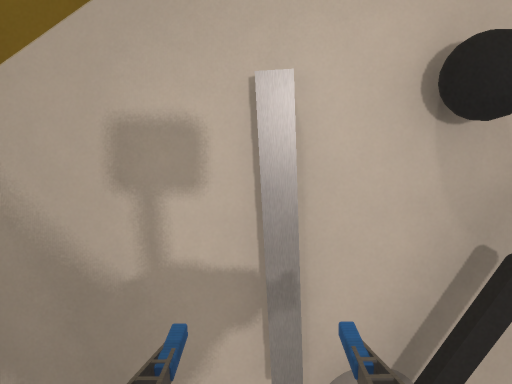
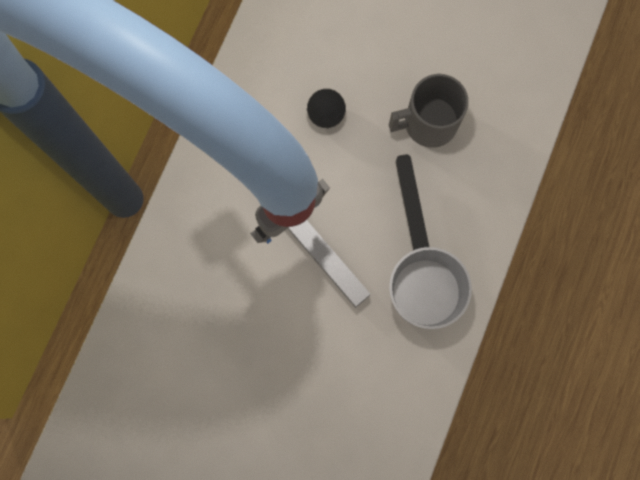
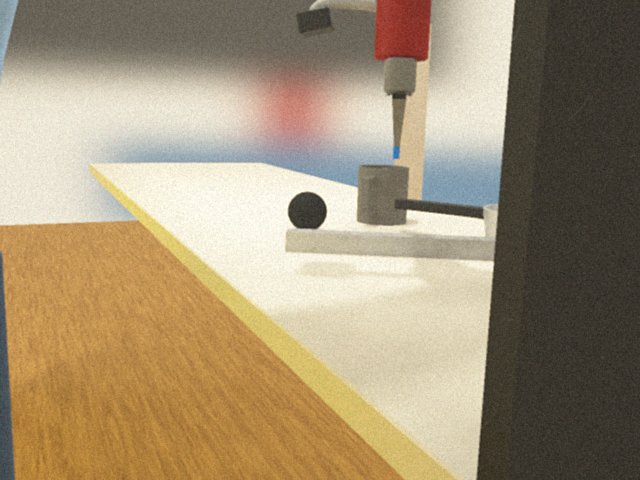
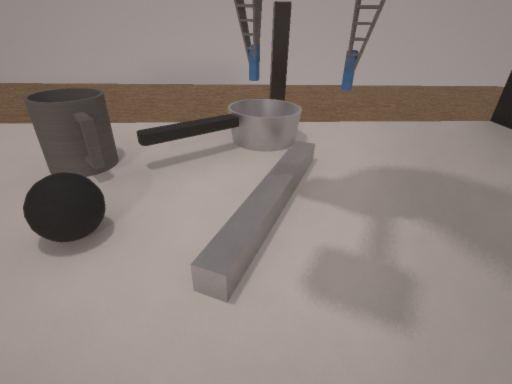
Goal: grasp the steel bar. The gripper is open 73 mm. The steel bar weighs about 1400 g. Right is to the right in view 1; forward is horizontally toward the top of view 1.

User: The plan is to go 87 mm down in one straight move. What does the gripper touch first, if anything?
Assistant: Nothing
